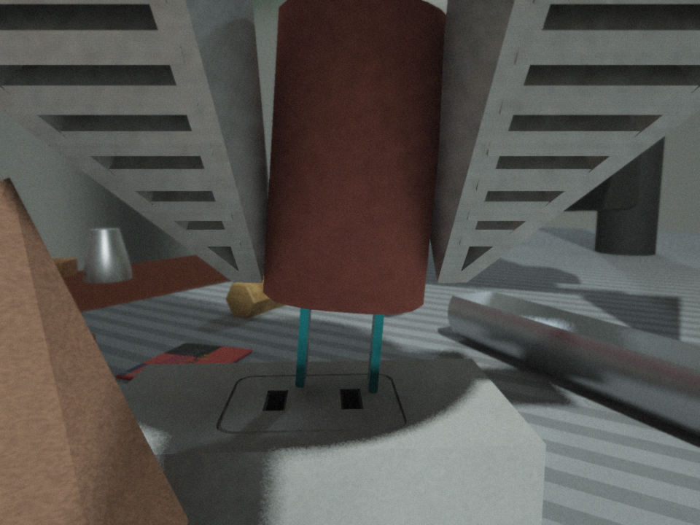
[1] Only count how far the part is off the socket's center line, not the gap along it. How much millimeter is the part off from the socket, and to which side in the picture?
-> 4.0 mm to the right
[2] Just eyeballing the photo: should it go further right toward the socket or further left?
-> It should go further left.
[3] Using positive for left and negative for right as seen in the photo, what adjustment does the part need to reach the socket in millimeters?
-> +4.0 mm
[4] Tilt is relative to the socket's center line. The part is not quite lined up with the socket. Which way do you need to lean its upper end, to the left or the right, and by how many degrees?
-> To the left, 4.6°
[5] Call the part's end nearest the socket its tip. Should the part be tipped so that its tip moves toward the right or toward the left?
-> Its tip should move toward the right.
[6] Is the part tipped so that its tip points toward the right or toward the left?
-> Its tip points toward the left.
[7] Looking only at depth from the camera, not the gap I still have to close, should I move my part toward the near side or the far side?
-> Toward the near side.
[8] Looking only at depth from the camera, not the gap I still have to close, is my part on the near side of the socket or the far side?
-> It's on the far side.
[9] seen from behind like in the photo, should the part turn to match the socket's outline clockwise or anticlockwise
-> anticlockwise
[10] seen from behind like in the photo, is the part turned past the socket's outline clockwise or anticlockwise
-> clockwise
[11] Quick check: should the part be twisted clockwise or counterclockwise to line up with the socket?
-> counterclockwise
